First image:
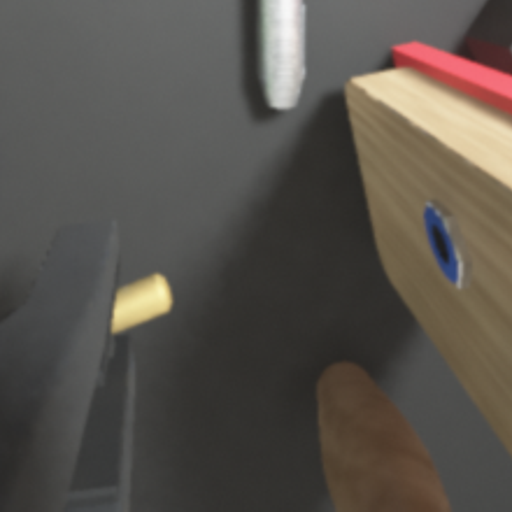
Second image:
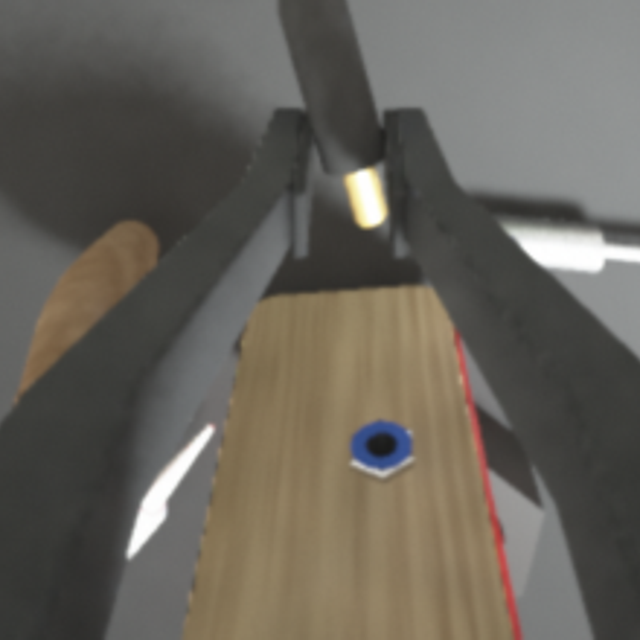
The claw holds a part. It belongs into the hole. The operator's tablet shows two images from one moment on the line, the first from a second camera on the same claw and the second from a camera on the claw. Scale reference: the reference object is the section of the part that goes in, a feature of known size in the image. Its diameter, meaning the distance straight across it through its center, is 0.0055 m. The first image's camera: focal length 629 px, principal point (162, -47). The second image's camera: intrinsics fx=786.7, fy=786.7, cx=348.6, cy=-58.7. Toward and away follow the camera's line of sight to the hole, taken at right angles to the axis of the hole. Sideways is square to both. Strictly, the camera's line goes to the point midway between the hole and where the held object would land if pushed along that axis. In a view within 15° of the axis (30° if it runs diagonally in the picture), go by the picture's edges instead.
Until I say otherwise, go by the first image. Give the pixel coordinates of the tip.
(166, 290)
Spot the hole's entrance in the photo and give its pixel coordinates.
(440, 243)
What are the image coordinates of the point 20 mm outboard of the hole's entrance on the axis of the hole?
(312, 270)
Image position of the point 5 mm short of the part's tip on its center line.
(136, 302)
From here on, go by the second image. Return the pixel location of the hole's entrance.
(381, 444)
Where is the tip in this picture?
(372, 219)
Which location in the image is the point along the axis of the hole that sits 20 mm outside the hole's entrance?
(373, 342)
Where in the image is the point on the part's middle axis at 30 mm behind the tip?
(325, 51)
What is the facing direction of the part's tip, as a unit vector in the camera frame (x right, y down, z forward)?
[0.26, 0.95, 0.15]
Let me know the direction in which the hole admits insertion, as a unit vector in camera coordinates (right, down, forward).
[0.08, 0.98, 0.16]
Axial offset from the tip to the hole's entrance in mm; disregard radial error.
42.5 mm
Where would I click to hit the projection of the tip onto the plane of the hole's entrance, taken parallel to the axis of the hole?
(389, 443)
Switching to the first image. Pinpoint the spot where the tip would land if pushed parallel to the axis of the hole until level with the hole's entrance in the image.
(438, 233)
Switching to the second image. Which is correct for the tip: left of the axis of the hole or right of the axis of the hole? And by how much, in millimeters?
Right, 1.5 mm
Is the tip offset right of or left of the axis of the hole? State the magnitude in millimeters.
Right, 1.5 mm
